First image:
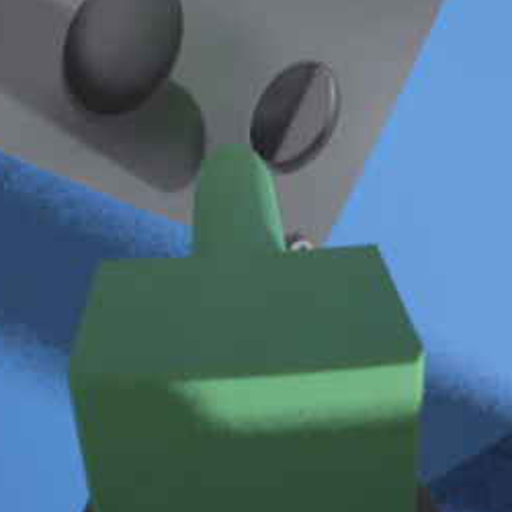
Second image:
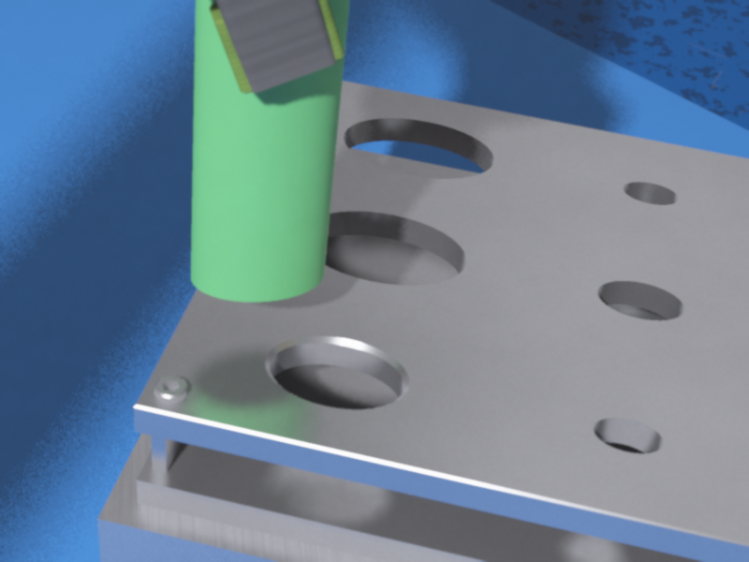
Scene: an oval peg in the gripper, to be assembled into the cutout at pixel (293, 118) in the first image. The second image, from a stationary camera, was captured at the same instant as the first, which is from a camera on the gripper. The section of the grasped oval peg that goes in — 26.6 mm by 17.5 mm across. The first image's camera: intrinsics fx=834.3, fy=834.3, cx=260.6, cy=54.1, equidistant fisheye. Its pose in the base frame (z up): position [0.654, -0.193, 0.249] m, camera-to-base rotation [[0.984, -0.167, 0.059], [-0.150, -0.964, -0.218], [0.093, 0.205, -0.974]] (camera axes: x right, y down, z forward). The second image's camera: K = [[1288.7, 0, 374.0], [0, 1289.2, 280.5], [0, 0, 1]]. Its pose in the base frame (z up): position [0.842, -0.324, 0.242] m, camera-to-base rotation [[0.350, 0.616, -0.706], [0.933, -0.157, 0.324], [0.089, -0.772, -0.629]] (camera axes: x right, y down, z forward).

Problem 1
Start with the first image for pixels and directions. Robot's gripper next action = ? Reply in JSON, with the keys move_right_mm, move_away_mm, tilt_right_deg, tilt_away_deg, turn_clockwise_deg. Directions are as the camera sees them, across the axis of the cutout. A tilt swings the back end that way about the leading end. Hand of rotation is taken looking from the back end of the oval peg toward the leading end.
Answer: {"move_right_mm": 18.0, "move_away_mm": -9.7, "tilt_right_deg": 2, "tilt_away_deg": 2, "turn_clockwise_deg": 27}
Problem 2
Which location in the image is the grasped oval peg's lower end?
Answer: (234, 200)
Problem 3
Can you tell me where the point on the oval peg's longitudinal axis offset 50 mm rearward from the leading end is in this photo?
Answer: (241, 309)
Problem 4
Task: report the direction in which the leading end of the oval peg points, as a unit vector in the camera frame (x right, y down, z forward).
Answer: [-0.05, -0.19, 0.98]
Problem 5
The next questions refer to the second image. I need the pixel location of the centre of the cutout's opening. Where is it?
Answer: (337, 371)
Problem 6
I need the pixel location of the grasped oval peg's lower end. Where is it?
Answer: (258, 274)
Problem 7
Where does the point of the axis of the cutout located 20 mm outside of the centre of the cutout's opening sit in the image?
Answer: (344, 294)
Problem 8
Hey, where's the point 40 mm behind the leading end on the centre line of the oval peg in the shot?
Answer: (268, 95)
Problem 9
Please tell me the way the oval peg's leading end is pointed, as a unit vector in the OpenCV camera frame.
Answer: [-0.10, 0.80, 0.59]
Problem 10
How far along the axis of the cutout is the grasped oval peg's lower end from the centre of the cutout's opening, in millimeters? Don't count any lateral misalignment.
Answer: 14.1 mm
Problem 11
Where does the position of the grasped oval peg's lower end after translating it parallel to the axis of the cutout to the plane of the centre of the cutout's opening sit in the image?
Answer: (255, 328)
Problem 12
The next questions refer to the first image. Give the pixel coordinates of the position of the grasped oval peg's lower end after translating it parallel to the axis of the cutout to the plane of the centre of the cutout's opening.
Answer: (230, 178)
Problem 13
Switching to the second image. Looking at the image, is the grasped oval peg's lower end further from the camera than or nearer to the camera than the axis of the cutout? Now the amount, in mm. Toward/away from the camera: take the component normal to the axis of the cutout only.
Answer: further, 11.4 mm
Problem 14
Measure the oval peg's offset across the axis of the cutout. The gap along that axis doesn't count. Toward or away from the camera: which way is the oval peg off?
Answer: Away from the camera
